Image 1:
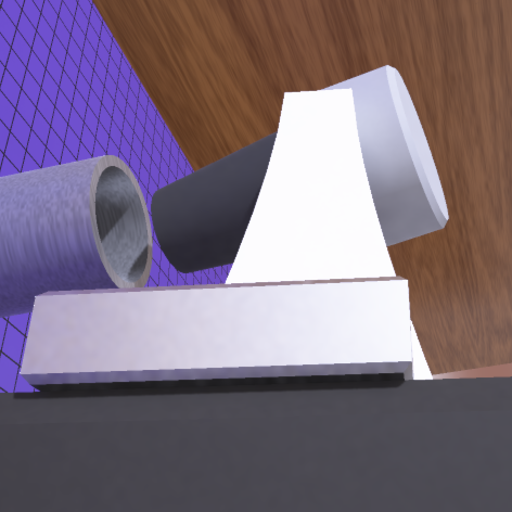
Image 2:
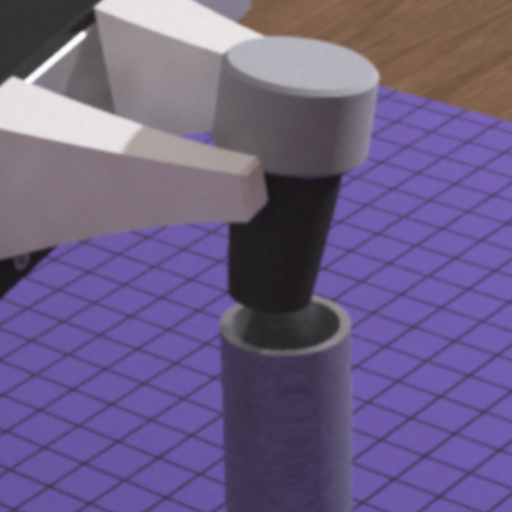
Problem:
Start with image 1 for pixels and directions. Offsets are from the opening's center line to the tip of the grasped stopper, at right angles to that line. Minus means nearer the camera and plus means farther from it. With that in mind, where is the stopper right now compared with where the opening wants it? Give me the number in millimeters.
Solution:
+2.8 mm

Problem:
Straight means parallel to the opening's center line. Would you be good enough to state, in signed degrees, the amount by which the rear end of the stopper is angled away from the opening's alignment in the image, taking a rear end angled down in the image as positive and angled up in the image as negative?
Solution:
-8.1°

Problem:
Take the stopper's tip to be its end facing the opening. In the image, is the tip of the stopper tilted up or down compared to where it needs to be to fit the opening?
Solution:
down

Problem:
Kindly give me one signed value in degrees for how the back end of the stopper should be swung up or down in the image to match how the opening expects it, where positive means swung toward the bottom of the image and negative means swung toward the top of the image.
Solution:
+8.1°

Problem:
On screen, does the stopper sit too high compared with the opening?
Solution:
No

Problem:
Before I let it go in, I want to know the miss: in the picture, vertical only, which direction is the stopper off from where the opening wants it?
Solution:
Down

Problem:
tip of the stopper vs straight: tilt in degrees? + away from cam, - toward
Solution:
+3.2°

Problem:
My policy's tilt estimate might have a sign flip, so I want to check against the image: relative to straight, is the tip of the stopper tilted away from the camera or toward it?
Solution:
The tip is tilted away from the camera.

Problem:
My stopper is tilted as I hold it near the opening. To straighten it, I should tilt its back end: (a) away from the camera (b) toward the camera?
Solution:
a
